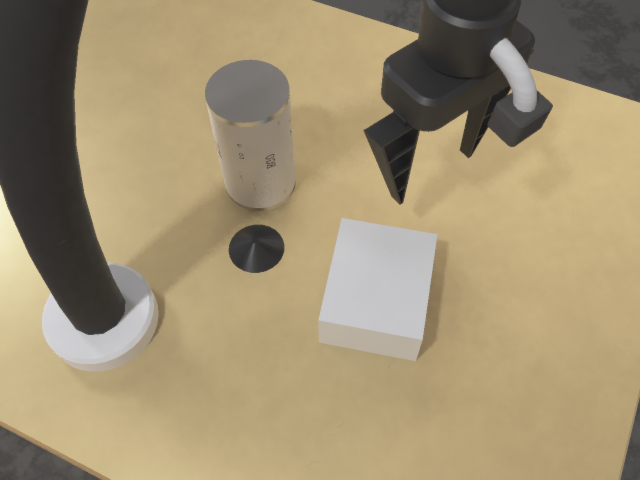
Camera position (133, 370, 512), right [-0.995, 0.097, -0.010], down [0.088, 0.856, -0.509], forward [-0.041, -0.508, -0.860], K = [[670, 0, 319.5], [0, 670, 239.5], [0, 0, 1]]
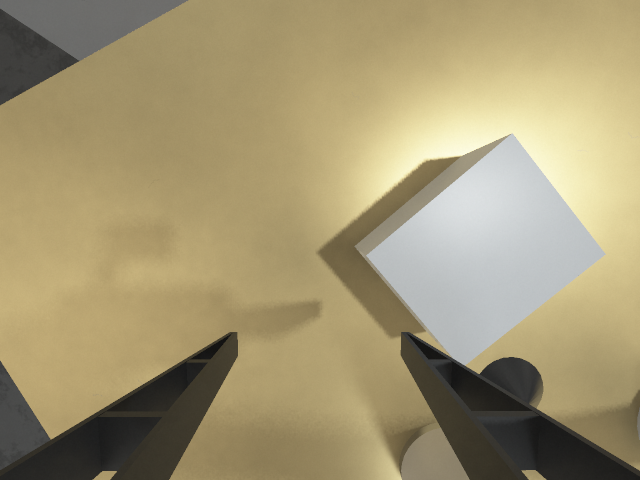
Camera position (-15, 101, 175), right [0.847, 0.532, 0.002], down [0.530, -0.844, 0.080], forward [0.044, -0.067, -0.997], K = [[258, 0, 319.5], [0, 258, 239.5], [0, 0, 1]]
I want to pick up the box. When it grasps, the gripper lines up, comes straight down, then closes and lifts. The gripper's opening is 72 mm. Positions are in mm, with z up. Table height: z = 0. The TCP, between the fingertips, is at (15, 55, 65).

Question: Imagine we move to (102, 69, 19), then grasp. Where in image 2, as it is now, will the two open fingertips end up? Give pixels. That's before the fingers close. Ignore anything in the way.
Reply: (391, 360) and (505, 360)

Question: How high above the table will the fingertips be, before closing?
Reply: 19 mm

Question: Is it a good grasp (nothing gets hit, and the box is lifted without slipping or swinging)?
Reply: No.

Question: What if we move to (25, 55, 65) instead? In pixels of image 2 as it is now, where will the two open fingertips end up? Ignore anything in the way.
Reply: (258, 356) and (420, 355)

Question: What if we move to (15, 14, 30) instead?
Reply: (221, 371) and (343, 371)

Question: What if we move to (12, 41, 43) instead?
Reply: (233, 342) and (368, 342)

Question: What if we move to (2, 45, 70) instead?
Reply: (196, 352) and (367, 352)
